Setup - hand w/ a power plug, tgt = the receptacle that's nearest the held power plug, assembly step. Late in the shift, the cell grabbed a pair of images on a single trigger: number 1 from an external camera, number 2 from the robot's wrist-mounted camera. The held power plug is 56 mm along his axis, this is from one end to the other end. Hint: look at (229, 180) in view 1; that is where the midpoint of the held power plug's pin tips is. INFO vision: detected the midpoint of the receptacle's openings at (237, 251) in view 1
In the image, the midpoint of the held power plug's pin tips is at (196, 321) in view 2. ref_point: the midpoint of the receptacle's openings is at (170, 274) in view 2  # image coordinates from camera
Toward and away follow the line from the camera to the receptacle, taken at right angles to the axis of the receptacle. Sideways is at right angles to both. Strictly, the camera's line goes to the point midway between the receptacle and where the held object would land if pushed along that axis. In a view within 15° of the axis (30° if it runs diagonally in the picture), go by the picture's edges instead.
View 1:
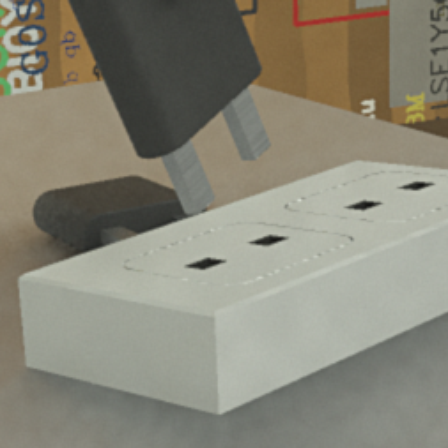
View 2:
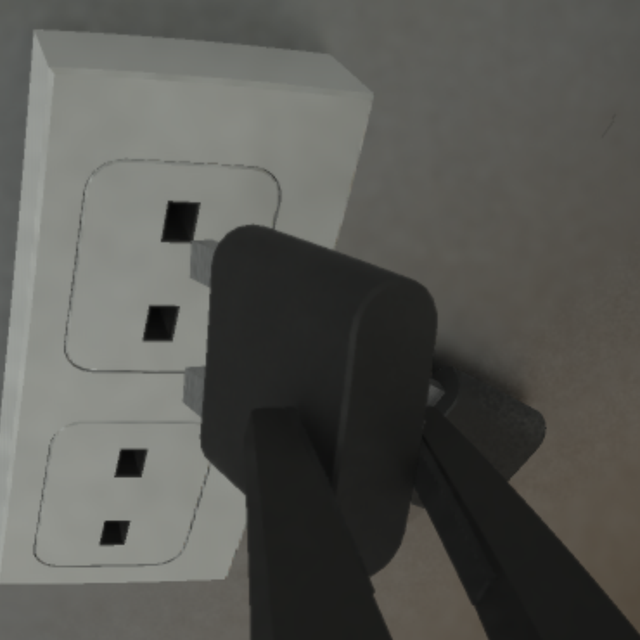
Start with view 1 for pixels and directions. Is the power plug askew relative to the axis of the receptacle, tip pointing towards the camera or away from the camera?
Away
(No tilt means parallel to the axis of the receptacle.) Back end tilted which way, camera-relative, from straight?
Toward the camera.
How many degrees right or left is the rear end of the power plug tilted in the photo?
19° left.
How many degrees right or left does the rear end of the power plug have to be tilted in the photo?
19° right.
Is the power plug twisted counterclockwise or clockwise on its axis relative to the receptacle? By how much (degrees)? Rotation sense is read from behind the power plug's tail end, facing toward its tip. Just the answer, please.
Counterclockwise, 1°
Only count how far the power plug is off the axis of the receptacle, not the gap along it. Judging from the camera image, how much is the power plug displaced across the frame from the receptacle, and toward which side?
1.2 mm toward the left
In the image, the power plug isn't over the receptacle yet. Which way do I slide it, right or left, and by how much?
Right, 1.2 mm
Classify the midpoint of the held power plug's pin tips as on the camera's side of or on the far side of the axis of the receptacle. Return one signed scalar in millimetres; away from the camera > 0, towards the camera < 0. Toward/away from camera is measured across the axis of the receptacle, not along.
-0.2
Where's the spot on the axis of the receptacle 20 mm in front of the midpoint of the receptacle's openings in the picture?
(234, 164)
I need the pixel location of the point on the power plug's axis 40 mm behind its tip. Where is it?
(161, 18)
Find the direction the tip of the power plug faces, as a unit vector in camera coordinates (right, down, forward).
[0.43, 0.77, 0.47]
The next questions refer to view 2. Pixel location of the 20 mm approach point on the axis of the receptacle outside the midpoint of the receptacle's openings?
(196, 337)
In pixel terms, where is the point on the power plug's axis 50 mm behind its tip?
(357, 423)
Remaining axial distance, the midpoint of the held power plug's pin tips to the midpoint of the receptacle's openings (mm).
16.6 mm
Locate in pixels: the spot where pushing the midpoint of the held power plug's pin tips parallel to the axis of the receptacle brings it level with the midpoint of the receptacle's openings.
(175, 270)
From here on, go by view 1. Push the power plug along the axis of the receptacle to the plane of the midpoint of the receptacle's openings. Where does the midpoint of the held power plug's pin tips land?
(232, 252)
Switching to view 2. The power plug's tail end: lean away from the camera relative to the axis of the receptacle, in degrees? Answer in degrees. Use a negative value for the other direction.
-14
